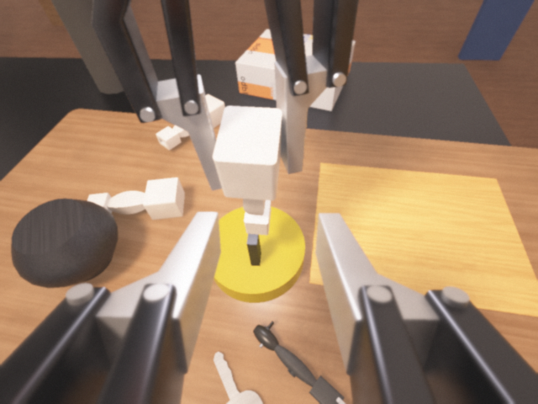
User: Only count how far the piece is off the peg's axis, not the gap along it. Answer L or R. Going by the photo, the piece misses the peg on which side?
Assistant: R
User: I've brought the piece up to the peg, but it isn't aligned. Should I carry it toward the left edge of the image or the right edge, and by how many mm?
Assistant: The left edge, 5.6 mm
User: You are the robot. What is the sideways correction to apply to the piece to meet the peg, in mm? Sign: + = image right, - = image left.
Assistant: -5.6 mm
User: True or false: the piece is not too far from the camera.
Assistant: False
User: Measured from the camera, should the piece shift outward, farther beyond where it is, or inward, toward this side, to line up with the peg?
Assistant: Inward
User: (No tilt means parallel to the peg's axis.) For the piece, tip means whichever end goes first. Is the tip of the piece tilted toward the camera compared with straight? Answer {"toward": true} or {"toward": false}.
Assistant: {"toward": false}
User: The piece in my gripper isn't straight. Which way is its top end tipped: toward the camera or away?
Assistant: Toward the camera.
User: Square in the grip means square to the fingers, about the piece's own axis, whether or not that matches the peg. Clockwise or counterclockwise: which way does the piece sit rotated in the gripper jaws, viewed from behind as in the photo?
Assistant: Clockwise
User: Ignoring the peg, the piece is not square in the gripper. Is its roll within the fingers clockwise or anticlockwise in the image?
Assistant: Clockwise
